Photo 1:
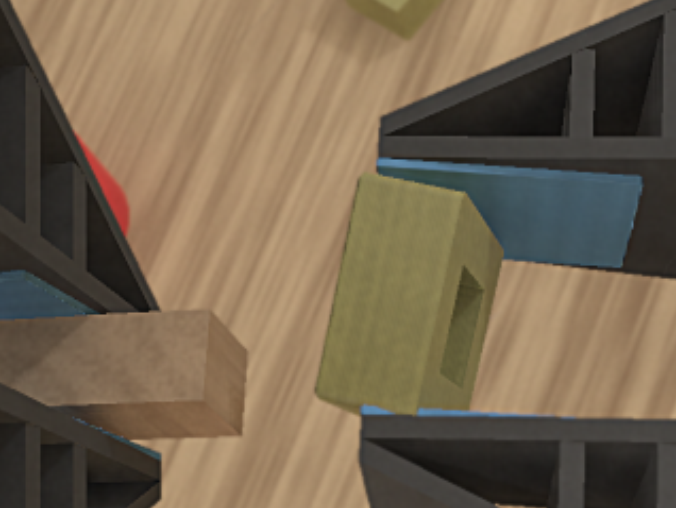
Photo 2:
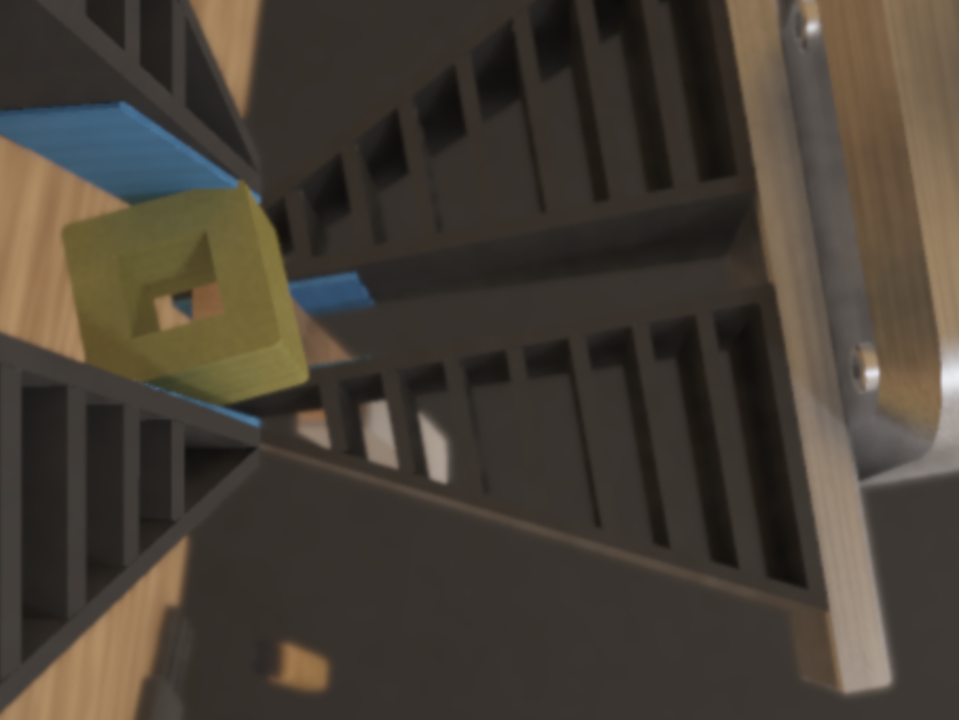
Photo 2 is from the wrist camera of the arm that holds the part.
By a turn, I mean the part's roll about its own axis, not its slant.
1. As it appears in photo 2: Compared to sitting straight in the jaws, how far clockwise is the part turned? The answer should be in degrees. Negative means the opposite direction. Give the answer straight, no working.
-17
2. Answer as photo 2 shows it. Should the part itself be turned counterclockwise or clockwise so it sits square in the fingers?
Clockwise
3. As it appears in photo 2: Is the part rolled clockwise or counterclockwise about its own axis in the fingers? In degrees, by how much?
Counterclockwise, 17°
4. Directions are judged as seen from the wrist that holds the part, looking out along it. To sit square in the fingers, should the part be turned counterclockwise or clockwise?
Clockwise
